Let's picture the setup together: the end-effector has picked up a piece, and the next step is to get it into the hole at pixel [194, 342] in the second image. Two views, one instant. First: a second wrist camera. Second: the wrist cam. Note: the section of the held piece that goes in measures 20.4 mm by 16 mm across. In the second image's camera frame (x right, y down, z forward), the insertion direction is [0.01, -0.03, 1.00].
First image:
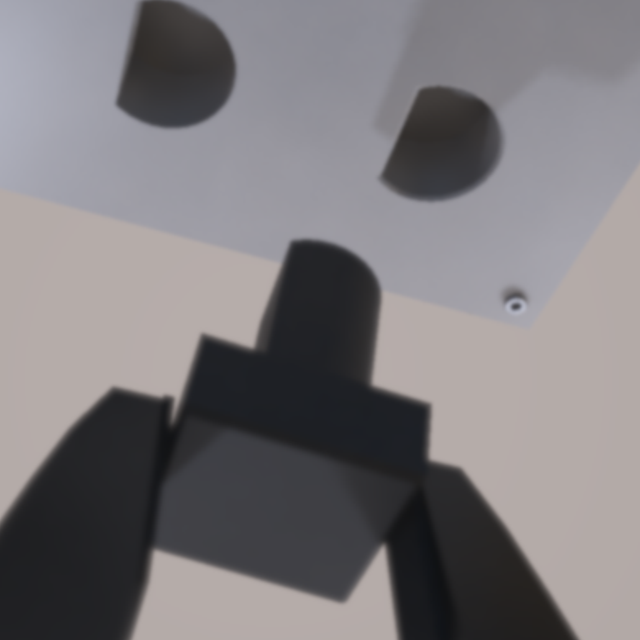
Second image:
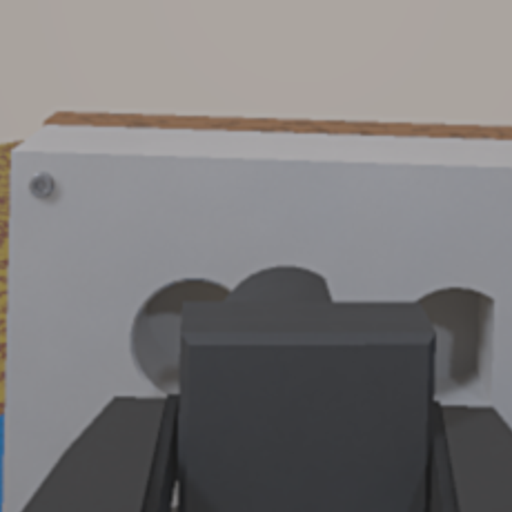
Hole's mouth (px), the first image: (434, 145)
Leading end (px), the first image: (312, 294)
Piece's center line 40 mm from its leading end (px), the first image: (271, 508)
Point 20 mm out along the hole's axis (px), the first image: (440, 222)
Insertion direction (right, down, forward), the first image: [0.07, -0.72, 0.69]
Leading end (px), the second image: (284, 335)
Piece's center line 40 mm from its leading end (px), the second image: (306, 457)
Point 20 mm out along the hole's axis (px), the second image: (181, 387)
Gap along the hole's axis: 29.4 mm
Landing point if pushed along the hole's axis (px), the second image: (288, 276)
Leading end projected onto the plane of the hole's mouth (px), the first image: (319, 178)
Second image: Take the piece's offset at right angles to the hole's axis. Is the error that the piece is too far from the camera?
No
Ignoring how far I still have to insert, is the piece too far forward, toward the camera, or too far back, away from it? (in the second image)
It's too far forward.
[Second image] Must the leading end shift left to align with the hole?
Yes
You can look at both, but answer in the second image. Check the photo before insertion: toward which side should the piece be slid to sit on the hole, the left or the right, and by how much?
The left, 13.6 mm
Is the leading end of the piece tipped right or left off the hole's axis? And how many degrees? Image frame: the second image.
Left, 5°
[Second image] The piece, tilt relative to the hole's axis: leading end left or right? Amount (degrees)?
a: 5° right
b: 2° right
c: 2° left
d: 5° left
d
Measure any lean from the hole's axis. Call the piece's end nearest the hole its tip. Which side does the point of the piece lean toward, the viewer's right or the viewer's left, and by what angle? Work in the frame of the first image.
The viewer's right, 5°
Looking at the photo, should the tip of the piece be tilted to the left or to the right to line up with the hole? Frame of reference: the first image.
To the left.
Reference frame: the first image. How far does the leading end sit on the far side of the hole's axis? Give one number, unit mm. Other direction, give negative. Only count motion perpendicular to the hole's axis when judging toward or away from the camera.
5.8
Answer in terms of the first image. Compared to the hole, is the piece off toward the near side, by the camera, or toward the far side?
Toward the far side, 5.8 mm.
